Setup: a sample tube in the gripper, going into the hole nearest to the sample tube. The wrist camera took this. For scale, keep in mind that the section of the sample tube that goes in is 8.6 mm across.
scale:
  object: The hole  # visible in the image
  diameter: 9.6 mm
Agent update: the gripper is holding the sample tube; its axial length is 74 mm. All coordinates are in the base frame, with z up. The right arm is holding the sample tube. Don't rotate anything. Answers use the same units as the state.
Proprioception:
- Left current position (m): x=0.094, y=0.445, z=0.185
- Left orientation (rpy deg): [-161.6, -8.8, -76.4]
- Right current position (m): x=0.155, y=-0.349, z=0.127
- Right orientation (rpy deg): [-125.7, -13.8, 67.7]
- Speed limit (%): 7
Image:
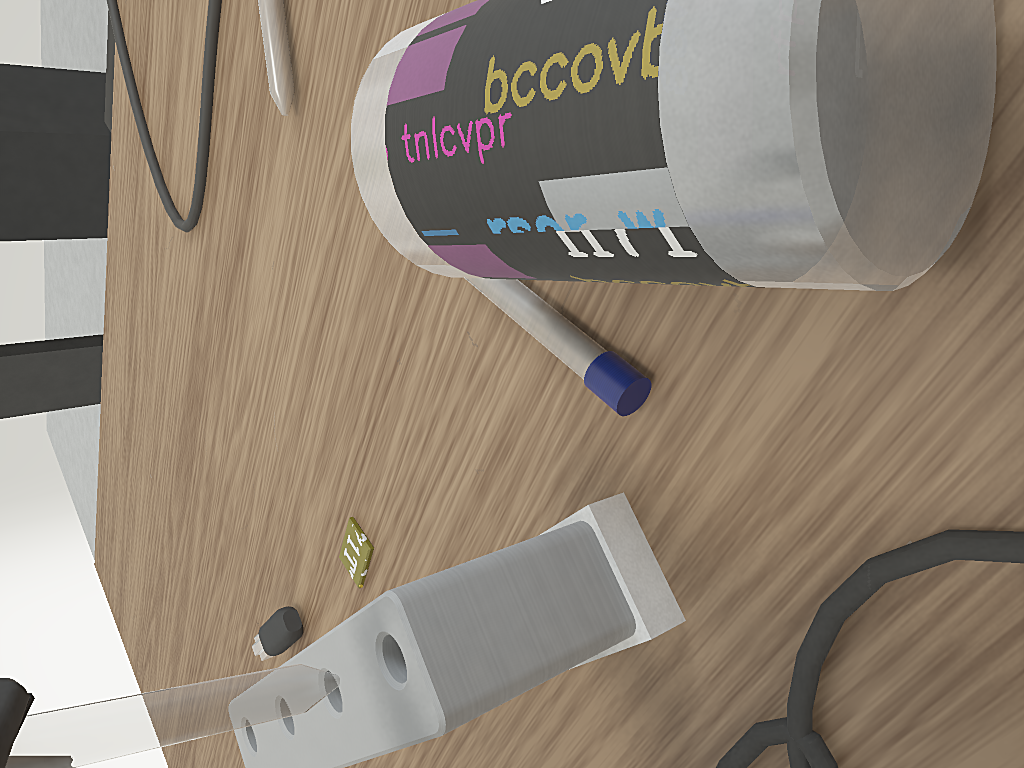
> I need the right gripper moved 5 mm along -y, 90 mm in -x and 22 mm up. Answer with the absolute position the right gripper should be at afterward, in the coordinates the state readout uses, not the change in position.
x=0.065, y=-0.354, z=0.149
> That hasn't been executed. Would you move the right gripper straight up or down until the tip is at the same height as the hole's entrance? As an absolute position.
x=0.155, y=-0.349, z=0.116
